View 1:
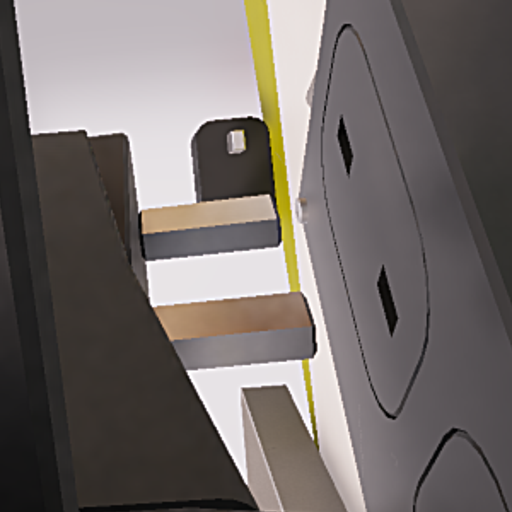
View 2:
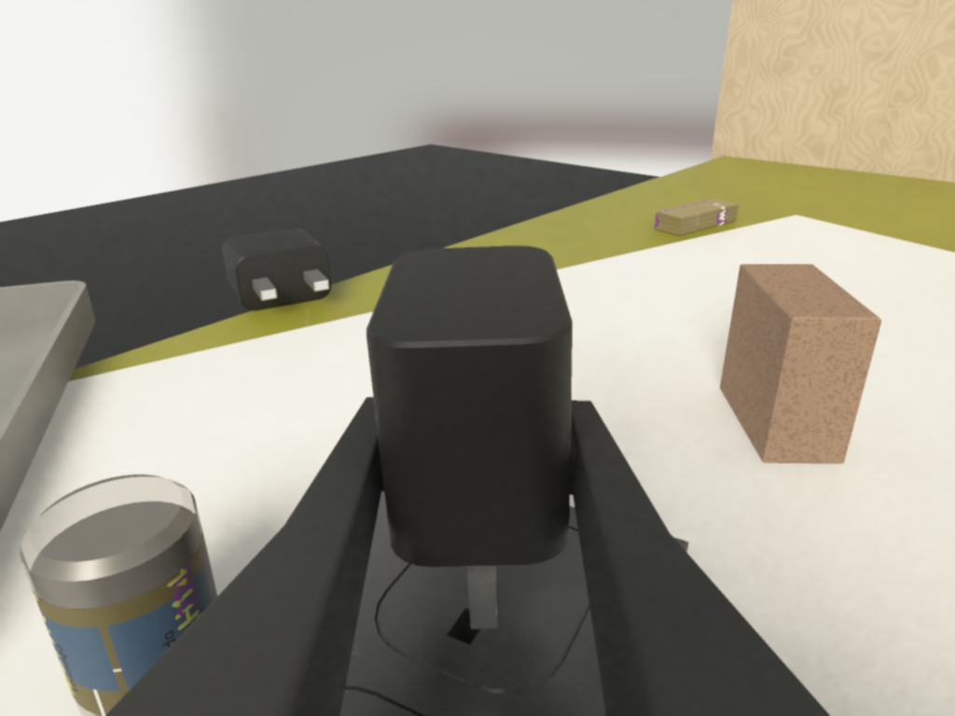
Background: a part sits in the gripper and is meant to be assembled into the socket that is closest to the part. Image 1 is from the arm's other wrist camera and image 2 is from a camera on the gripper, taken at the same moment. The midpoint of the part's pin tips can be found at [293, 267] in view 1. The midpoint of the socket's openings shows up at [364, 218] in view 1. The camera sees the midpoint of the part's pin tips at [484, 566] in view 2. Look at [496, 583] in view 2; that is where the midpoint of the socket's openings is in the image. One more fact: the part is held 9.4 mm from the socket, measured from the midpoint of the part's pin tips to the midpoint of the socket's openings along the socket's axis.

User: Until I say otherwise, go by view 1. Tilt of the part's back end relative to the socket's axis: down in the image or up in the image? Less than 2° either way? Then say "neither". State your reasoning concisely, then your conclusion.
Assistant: Tip at [293, 267]
10 mm back along its center line: [204, 276]
If it were straight, that would be at [204, 274]
The difference has a component of 1.6 px down in the image
At about 8.81 px/mm, that's 1.6 / 8.81 = 0.2 mm
Its back end leans asin(0.2 / 10) = 1° that way, so its tip points up in the image
=> neither
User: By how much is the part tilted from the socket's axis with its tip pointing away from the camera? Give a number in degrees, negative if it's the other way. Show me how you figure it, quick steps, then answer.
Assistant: If it were straight, the part would be seen about 81° from end-on
It's seen about 83° from end-on
Its back end leans 83 - 81 = 2° farther from the camera, so its tip points closer to the camera
=> -2
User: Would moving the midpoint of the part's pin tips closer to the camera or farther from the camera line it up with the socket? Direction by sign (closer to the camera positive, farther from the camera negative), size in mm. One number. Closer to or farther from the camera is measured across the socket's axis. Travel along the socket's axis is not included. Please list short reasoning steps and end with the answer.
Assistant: View 1: tip at [293, 267], socket at [364, 218]
View 2: tip at [484, 566], socket at [496, 583]
Let g be the gap along the axis, d the offset away from view 1's camera, and s the offset downward in view 1
s ≈ 4.8 mm
In view 1 it looks 8.2 mm out along the axis: 0.97 g + 0.23 d = 8.2
In view 2 it looks -2.0 mm across the axis (right is positive): -0.54 d - 0.84 s = -2.0
Solving: g = 9.3 mm, d = -3.8 mm
=> -3.8
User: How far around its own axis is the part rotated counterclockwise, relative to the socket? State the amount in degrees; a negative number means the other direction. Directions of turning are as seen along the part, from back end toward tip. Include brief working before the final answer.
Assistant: Across its tip, its midline runs from [292, 251] to [294, 281]
Matched to the socket, that would run from [293, 257] to [292, 276]
So it's rolled about 27° counterclockwise
=> +27
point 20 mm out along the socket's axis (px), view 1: [193, 234]
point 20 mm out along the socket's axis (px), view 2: [496, 494]
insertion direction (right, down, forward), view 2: [0.01, 0.90, 0.44]
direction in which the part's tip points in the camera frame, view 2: [0.04, 0.91, 0.42]
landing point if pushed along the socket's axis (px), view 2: [484, 607]
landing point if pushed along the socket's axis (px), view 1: [377, 259]
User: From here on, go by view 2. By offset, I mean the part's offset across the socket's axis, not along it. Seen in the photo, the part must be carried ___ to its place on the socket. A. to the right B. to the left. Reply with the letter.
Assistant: A
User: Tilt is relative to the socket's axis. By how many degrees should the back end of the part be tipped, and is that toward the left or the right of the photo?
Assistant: 2°, toward the right.
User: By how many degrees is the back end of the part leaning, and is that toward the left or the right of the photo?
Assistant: 2°, toward the left.
